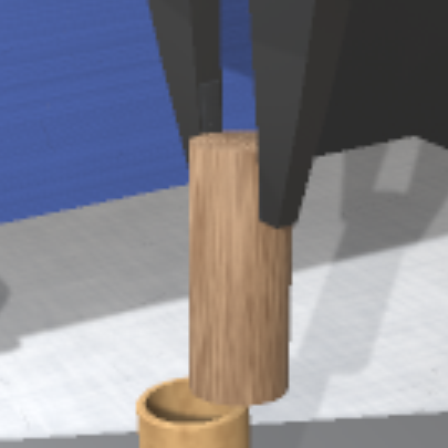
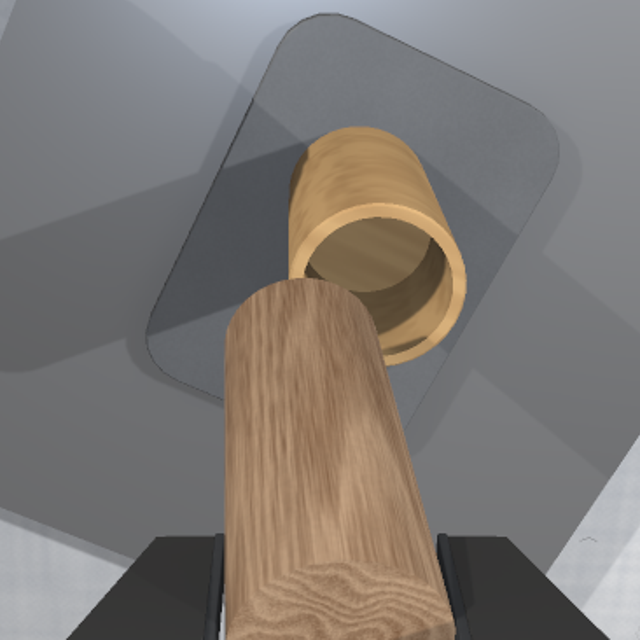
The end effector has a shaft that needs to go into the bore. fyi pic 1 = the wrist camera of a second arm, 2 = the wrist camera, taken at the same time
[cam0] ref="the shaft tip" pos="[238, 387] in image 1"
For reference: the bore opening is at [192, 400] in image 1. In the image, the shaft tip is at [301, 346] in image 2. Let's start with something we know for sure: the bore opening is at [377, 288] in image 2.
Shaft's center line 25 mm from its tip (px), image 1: [240, 286]
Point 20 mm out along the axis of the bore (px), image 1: [188, 326]
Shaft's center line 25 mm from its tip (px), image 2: [314, 446]
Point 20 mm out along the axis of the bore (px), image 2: [389, 345]
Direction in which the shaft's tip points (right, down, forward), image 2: [-0.06, -0.41, 0.91]
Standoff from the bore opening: 7 mm
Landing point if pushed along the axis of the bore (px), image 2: [300, 326]
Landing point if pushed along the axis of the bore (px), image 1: [239, 413]

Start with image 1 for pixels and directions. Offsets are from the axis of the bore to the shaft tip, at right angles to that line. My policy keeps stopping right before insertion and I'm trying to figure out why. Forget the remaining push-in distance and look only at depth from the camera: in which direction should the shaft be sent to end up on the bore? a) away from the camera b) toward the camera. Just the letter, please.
a

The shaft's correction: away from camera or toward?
Away from the camera.

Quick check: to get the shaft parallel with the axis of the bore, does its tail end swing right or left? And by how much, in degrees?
Left, 3 degrees

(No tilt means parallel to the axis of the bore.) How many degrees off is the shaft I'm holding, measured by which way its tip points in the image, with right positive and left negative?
-3°

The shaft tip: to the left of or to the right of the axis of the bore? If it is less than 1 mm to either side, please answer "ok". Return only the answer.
Right

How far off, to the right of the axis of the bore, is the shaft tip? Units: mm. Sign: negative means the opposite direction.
11

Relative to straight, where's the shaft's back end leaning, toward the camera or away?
It's leaning away from the camera.
